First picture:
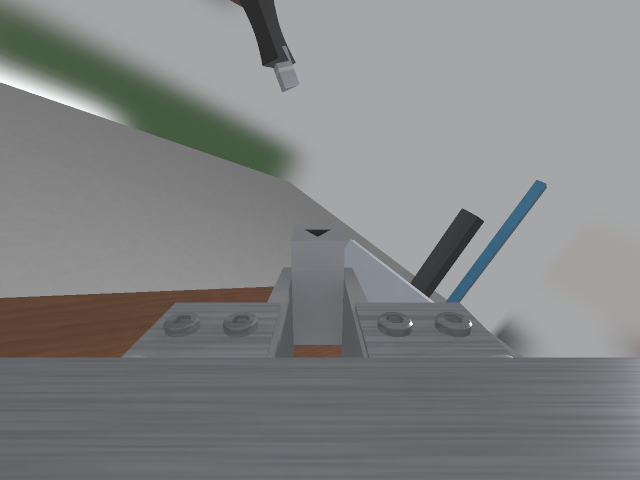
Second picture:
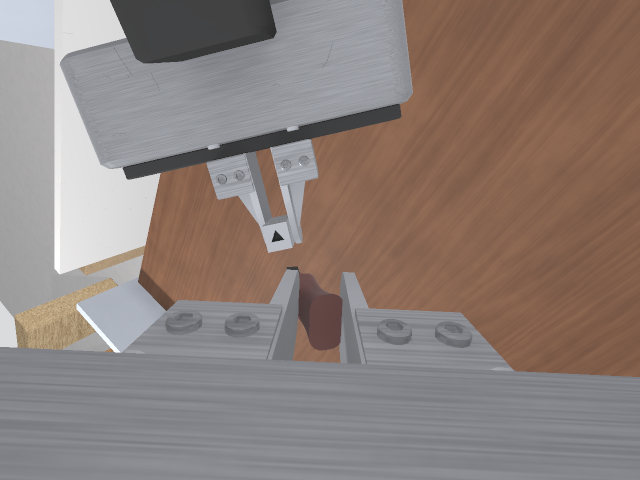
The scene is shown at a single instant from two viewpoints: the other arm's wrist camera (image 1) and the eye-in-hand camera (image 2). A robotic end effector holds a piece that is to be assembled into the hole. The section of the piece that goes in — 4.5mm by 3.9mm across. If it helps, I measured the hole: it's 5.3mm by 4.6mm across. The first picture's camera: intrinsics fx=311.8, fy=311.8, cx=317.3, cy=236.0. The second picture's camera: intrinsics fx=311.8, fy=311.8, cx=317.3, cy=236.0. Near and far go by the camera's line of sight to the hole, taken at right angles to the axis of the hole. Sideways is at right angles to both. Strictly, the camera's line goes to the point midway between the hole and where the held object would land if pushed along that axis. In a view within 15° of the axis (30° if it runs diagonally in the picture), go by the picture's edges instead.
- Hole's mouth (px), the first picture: [317, 231]
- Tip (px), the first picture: [289, 88]
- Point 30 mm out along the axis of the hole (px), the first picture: [317, 83]
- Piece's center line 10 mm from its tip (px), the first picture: [271, 40]
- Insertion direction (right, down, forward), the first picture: [0.00, 0.95, 0.32]
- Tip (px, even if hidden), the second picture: [288, 280]
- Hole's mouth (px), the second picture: [277, 237]
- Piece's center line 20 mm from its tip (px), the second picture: [303, 296]
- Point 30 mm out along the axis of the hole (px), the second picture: [263, 256]
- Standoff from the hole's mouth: 30.3 mm
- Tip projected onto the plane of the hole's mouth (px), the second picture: [296, 256]
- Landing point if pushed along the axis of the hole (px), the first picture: [292, 219]
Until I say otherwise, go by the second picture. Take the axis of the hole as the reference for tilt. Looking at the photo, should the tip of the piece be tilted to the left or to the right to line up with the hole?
To the right.
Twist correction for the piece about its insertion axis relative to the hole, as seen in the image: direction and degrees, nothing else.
counterclockwise 14°
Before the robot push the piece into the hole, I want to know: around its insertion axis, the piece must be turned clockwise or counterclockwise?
Counterclockwise
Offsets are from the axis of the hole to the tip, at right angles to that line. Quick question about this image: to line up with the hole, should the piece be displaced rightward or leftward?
It should be displaced leftward.
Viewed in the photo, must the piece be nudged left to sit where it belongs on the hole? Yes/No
Yes
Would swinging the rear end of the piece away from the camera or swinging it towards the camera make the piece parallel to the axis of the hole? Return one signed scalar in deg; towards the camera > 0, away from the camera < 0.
-14
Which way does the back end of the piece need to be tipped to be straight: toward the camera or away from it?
The back end needs to be tipped away from the camera.
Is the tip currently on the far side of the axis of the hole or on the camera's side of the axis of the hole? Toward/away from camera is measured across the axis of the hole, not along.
Far side
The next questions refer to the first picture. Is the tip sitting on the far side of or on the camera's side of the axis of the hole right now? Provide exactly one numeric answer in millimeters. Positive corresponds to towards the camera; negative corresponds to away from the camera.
-10.5
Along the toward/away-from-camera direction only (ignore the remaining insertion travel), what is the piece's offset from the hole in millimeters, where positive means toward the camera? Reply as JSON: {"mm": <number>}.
{"mm": -10.5}
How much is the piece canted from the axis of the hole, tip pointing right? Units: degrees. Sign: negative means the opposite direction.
20
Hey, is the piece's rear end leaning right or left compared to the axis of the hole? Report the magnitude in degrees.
20 degrees left
